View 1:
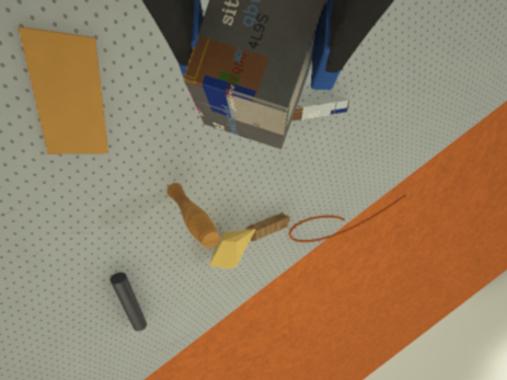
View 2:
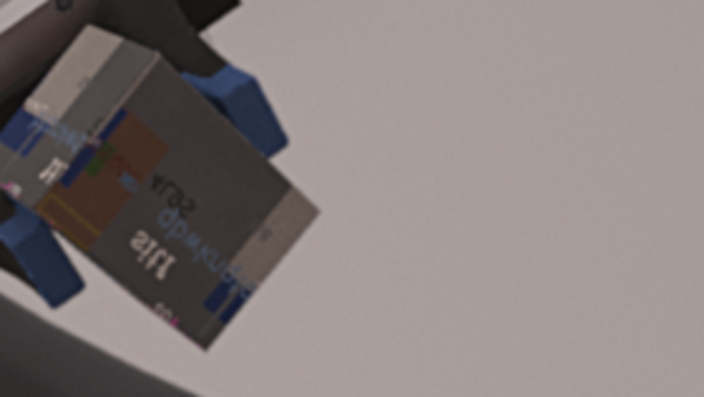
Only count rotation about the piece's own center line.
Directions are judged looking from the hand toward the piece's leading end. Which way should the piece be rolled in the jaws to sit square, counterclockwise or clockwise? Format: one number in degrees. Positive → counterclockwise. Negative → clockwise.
16

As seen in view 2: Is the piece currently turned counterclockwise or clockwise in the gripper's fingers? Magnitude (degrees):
Counterclockwise, 16°

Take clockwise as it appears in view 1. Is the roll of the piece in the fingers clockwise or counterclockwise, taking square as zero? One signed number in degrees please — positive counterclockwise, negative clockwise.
-16

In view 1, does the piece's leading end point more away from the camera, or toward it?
Away

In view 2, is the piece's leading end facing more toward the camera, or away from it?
Toward
